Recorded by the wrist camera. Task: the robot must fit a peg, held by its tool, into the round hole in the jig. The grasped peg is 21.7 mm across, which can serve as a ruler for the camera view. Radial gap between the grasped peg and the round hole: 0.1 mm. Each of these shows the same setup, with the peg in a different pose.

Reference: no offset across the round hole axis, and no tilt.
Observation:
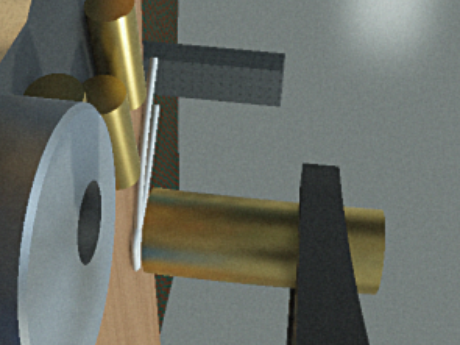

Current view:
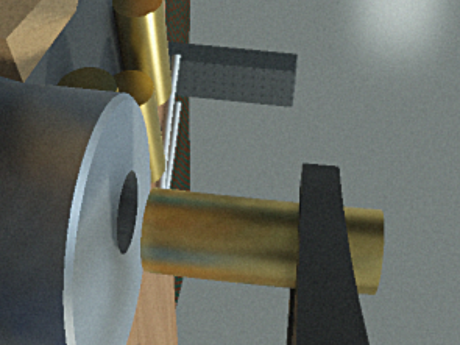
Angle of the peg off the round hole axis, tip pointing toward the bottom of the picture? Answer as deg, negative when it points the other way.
0
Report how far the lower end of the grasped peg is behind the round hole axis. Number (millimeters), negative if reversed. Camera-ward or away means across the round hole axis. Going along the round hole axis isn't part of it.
-3

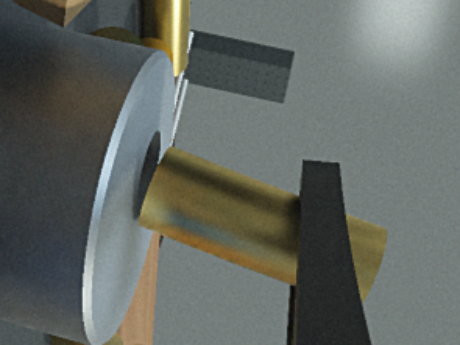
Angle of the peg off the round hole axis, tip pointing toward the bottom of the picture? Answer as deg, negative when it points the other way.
-9

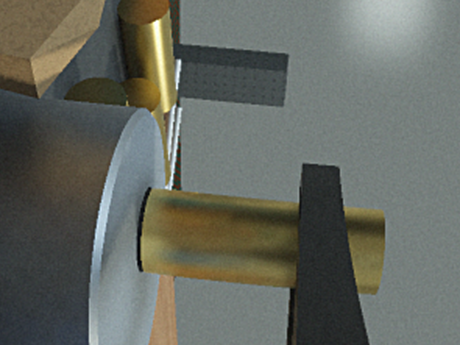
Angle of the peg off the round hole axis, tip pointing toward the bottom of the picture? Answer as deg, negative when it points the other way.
0
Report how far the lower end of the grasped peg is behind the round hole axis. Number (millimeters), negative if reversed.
0

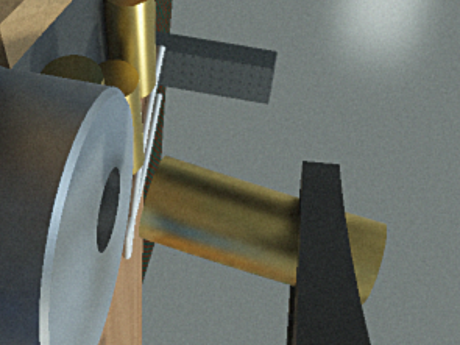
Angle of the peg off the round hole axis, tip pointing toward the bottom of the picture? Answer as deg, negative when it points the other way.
-8
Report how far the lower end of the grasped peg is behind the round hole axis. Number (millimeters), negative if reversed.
1
